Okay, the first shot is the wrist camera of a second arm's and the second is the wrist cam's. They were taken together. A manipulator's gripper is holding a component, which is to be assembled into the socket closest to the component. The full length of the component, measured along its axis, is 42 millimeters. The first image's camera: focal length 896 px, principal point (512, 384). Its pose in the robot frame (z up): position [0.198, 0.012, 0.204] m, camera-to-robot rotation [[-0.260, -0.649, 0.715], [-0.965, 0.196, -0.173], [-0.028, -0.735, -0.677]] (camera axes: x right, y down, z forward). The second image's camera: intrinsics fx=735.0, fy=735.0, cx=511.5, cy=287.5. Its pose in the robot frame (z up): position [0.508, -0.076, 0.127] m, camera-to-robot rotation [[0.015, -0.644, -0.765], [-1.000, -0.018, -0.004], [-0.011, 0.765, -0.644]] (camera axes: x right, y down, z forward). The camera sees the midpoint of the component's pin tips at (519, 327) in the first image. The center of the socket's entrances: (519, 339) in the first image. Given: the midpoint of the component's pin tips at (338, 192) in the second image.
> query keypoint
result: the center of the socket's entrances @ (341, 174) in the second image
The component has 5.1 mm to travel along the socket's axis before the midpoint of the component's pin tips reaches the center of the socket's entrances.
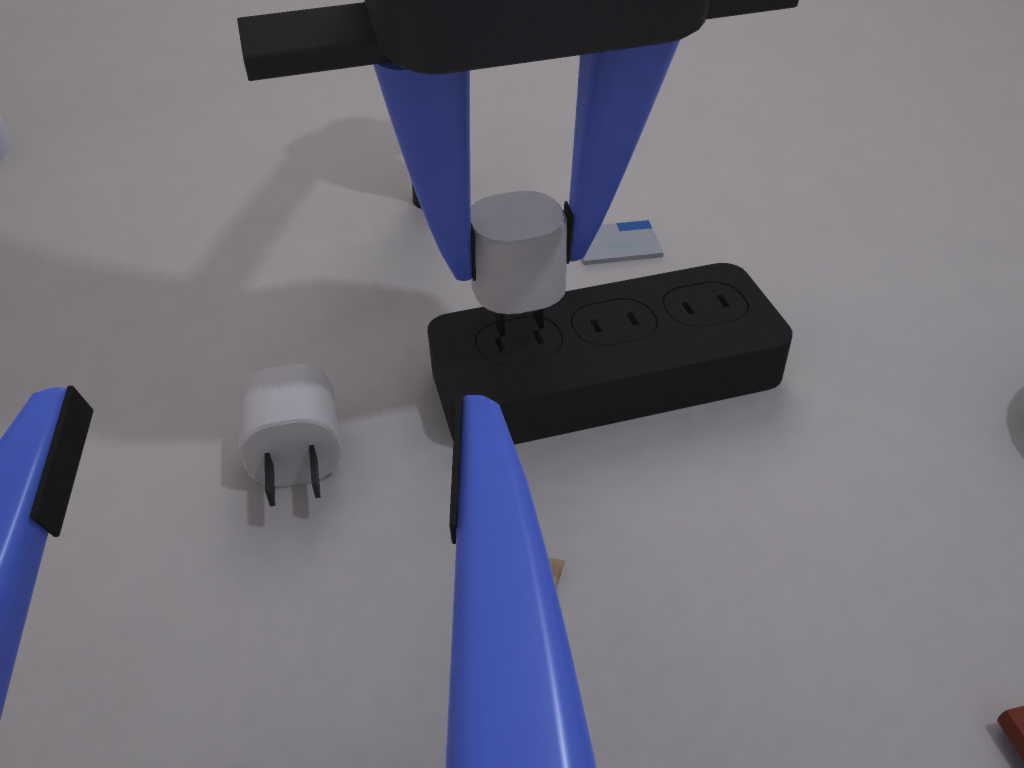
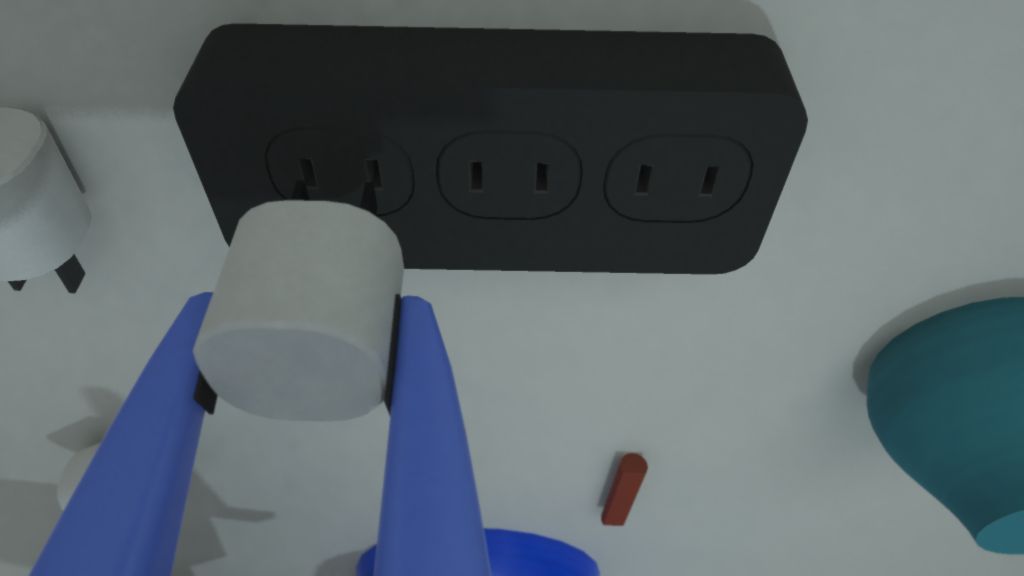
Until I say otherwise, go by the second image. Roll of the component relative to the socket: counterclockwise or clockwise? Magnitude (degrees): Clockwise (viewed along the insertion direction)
0 degrees
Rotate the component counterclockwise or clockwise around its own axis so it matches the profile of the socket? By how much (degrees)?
0 degrees
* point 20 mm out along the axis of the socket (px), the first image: (517, 289)
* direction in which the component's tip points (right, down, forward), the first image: [0.03, 0.73, 0.68]
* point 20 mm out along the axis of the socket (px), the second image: (322, 250)
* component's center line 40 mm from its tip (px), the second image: (294, 370)
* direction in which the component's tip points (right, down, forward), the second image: [0.01, -0.76, 0.64]
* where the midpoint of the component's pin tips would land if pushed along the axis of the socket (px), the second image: (342, 174)
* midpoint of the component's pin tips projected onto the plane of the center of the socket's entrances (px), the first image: (519, 339)
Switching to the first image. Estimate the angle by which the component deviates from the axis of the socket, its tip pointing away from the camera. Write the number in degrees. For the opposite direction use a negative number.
0
